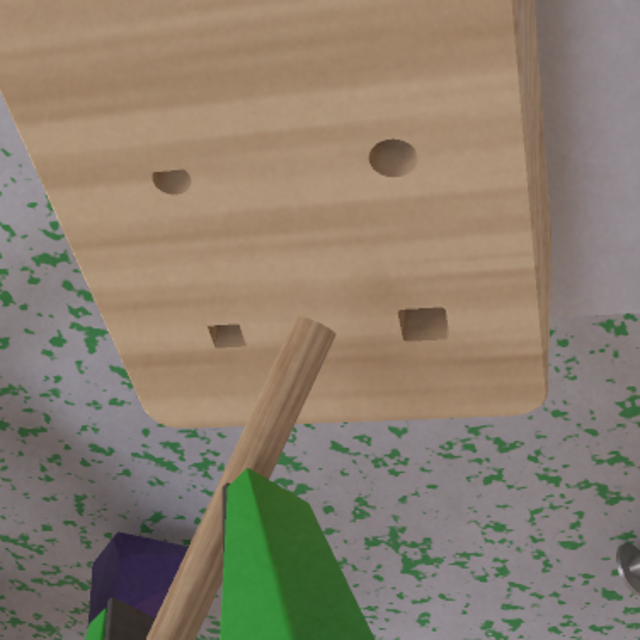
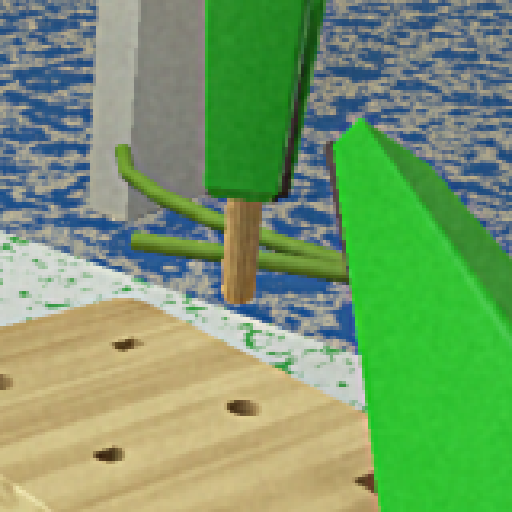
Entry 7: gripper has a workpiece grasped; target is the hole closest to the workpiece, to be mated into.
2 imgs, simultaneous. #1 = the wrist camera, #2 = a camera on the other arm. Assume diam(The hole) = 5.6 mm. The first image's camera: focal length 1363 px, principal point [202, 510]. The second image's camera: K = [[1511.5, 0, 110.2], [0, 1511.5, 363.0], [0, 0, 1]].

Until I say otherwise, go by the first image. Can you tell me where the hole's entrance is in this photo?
[393, 158]
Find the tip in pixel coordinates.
[315, 326]
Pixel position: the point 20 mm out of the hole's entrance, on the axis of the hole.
[378, 287]
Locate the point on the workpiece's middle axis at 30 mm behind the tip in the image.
[198, 579]
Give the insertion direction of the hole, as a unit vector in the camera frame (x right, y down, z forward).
[0.15, -0.82, 0.55]
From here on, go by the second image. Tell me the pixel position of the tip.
[238, 290]
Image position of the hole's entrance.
[244, 408]
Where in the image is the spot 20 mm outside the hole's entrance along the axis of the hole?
[257, 285]
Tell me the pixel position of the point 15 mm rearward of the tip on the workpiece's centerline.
[243, 226]
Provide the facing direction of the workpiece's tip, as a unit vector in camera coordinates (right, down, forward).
[0.03, 0.52, 0.85]
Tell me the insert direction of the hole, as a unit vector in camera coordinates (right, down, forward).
[-0.05, 0.91, 0.42]
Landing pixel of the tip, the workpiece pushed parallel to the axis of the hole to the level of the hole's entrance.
[224, 428]
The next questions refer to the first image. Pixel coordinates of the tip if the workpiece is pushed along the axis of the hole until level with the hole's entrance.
[336, 186]
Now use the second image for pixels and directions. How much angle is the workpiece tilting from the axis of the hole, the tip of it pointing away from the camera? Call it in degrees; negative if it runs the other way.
34.0
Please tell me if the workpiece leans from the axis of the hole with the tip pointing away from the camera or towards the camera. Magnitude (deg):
Away, 34.0°
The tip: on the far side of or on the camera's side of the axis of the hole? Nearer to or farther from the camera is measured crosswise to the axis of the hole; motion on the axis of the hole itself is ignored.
Camera's side
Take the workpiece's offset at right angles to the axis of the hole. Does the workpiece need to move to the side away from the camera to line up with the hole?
Yes
